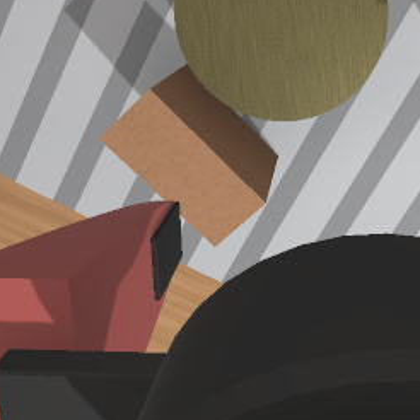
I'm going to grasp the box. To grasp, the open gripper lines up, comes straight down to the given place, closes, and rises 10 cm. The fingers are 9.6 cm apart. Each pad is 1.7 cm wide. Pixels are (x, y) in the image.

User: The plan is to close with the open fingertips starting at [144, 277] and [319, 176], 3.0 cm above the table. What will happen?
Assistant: It's held firmly, and lifts cleanly.
